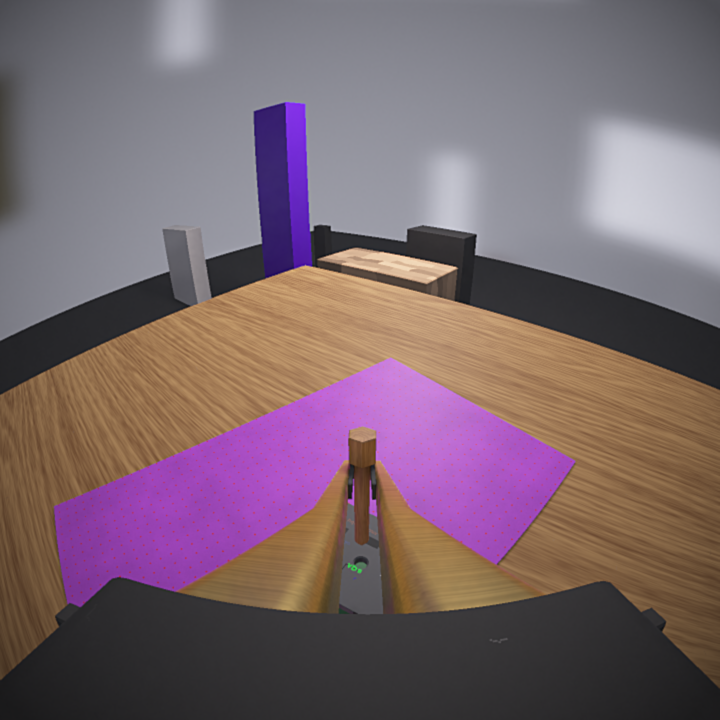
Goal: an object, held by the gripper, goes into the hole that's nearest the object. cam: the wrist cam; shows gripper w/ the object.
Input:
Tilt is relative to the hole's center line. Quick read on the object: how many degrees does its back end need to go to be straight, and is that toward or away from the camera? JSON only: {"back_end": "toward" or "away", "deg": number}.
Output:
{"back_end": "toward", "deg": 10}
